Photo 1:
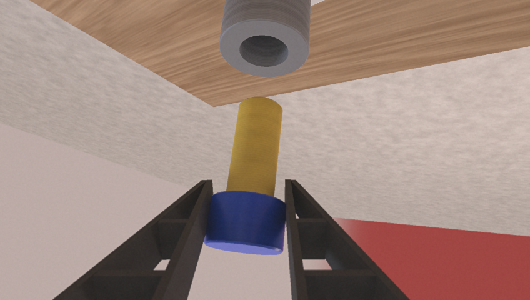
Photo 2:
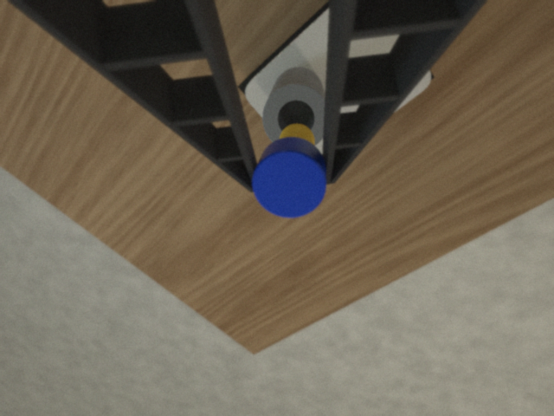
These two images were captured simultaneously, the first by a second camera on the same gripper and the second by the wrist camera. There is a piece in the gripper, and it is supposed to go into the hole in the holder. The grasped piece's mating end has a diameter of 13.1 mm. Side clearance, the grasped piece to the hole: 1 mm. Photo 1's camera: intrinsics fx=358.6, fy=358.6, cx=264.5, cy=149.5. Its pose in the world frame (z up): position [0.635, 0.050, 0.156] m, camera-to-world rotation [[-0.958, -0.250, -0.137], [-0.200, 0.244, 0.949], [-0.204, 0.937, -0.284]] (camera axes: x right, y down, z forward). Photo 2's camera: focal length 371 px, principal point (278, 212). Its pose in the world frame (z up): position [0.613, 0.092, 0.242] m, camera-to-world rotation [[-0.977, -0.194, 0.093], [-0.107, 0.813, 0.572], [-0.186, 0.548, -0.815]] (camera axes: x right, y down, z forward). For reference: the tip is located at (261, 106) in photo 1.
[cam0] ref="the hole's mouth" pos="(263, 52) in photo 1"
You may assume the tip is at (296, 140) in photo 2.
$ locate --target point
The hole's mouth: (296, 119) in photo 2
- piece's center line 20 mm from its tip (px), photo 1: (253, 169)
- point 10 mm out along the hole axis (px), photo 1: (261, 79)
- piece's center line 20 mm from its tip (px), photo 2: (293, 158)
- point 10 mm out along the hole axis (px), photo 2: (295, 125)
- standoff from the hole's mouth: 17 mm
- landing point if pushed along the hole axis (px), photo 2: (297, 128)
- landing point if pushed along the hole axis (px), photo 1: (265, 59)
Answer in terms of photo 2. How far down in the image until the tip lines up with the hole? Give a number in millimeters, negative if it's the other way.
-4
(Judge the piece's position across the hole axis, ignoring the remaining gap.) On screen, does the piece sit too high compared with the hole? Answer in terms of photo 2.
No
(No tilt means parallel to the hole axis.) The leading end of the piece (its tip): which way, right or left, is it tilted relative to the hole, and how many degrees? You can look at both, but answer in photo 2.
Right, 2°
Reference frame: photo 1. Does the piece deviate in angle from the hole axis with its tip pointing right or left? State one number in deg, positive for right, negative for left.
2
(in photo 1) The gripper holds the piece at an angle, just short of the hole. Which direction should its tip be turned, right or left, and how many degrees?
Left, 2 degrees
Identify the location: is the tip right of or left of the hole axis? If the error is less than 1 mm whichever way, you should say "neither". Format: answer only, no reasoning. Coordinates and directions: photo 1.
neither
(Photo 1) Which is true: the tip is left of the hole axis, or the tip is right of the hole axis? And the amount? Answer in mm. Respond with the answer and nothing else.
1 mm right
